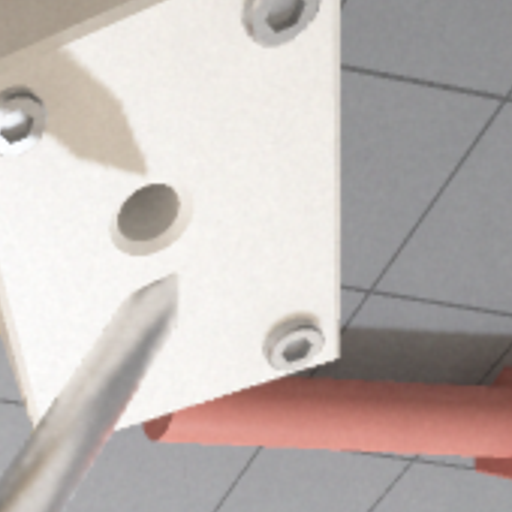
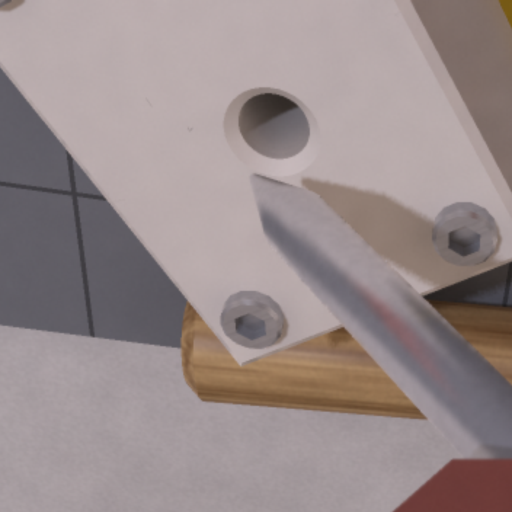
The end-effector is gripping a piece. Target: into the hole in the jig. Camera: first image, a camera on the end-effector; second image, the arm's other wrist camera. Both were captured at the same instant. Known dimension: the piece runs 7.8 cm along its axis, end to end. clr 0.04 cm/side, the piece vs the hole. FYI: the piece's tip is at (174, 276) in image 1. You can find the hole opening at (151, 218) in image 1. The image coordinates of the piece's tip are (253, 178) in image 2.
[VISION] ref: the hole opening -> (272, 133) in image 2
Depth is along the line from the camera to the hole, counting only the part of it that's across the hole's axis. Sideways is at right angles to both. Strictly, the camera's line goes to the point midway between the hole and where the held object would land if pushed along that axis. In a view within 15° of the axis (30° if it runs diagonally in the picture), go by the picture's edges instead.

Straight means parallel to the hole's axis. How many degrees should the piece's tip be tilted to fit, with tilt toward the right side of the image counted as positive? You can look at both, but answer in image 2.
29°
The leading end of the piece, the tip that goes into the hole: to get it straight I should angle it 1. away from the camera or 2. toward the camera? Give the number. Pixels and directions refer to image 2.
2
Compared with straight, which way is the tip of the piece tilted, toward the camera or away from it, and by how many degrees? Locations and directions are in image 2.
Away from the camera, 16°
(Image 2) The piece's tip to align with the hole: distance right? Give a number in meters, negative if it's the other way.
0.0004
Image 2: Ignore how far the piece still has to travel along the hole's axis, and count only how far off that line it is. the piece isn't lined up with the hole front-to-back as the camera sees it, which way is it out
forward, toward the camera
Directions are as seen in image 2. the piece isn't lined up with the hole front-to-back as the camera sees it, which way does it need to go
back, away from the camera
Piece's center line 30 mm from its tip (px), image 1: (67, 440)
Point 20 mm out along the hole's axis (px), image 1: (214, 321)
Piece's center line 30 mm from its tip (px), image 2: (430, 362)
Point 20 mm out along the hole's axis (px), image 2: (234, 262)
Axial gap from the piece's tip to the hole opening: 0.0097 m
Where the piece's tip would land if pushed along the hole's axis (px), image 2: (271, 120)
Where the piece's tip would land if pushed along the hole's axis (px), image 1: (146, 229)
